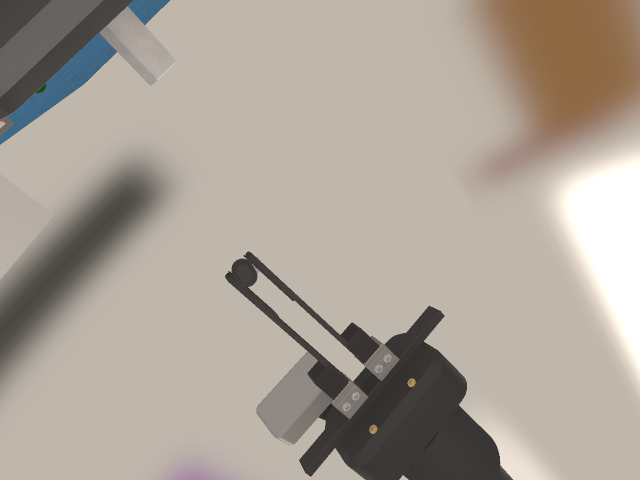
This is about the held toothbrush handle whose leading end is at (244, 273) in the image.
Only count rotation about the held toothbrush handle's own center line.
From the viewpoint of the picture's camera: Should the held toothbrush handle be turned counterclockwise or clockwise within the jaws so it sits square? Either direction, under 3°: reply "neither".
counterclockwise

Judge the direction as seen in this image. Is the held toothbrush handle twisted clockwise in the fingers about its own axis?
yes

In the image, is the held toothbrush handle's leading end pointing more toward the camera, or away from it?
toward

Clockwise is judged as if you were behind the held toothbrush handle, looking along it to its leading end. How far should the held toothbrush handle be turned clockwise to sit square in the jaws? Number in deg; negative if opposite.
16.4

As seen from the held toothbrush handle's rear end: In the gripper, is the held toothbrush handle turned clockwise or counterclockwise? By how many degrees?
counterclockwise, 16.4°
